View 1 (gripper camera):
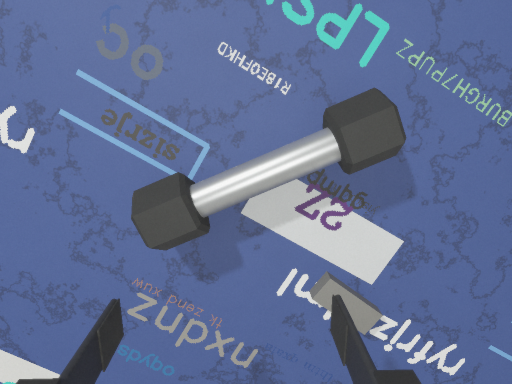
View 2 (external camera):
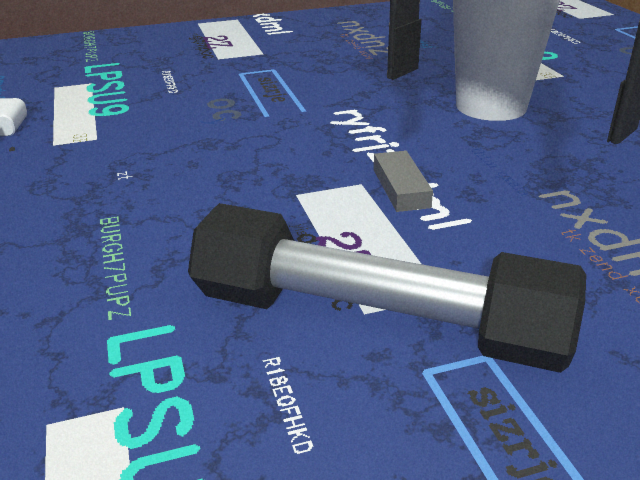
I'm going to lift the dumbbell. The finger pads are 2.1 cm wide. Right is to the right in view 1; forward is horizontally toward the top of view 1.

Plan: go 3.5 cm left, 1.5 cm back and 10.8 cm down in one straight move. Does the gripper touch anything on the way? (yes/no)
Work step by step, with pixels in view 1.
Path of the gripper's tip: [227, 314] to [191, 251]
Height above the table: 10.0 cm to -0.8 cm
After 10.7 cm, a finger hits the table at [259, 241].
Answer: yes
